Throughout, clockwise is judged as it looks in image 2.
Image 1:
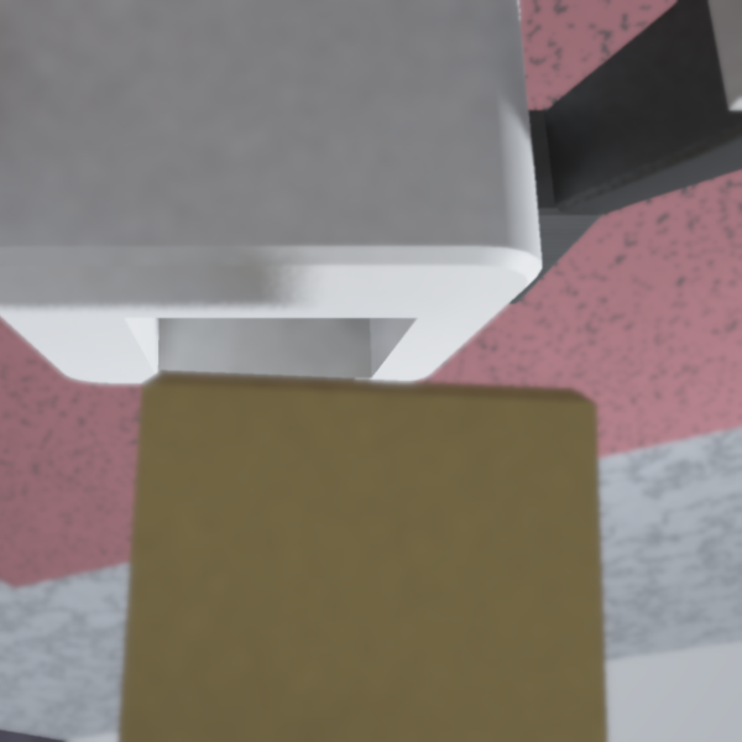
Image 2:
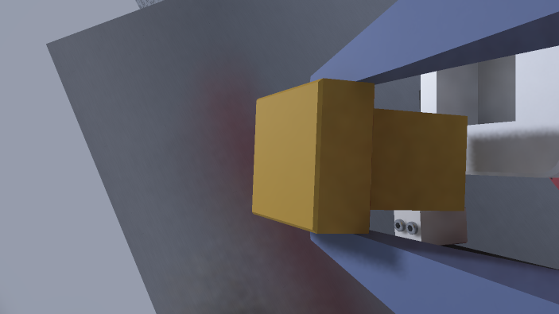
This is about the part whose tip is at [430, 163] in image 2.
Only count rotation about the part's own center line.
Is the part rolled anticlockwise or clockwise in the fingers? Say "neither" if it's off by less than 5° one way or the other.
neither
